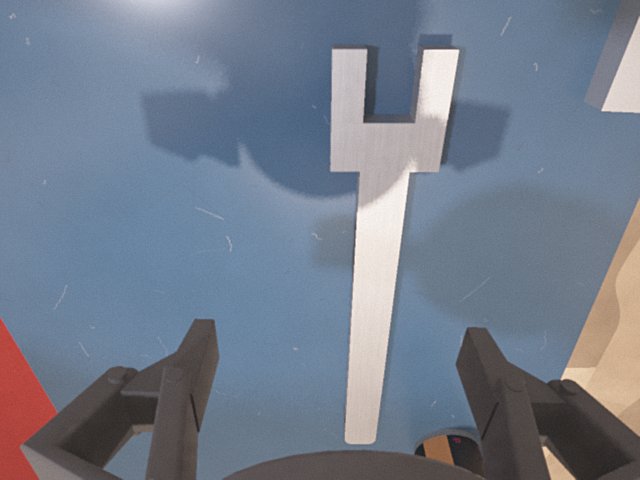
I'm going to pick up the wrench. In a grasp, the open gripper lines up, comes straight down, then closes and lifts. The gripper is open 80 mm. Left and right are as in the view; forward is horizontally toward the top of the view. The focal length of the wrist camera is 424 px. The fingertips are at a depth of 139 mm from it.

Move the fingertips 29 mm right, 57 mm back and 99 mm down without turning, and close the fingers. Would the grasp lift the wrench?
Yes.

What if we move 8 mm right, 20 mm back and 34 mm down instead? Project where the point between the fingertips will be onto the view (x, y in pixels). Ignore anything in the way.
[355, 314]

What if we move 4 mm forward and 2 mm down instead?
[339, 329]
